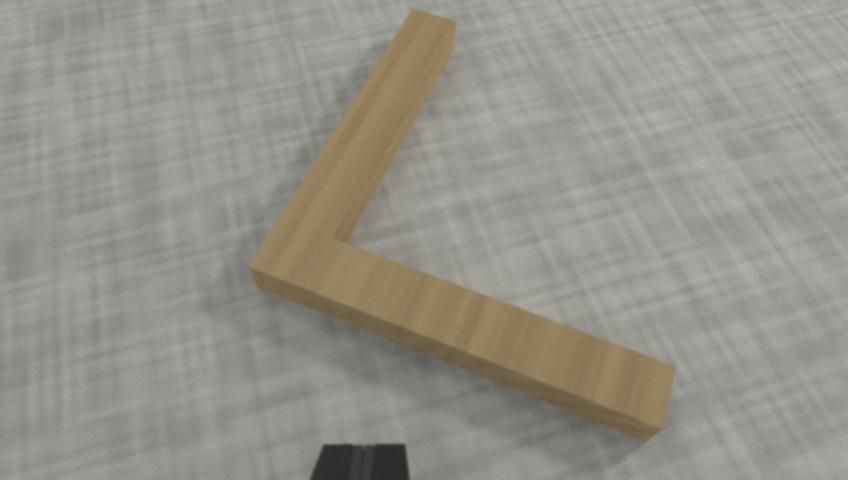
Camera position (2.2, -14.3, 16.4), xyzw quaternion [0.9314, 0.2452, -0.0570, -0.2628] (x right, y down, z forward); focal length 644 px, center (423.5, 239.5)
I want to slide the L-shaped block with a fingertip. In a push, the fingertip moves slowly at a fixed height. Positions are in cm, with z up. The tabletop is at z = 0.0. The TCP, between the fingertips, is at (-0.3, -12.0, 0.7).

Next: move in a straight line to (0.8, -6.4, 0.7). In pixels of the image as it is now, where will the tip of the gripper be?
(507, 301)

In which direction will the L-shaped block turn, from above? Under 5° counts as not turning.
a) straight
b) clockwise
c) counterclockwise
c
